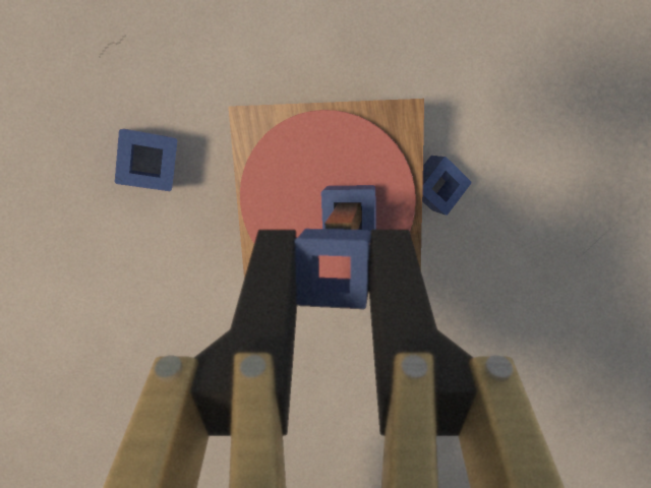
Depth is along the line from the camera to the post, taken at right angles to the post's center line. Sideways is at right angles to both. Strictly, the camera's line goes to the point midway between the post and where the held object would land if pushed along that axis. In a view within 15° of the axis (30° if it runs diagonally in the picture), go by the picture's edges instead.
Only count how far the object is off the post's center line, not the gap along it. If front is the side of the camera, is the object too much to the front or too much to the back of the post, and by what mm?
Too much to the back, 5 mm.
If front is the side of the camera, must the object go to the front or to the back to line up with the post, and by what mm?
To the front, 5 mm.
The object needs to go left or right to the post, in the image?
Left
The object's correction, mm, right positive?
-2 mm
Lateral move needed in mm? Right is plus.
-2 mm
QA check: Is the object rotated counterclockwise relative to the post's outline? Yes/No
No
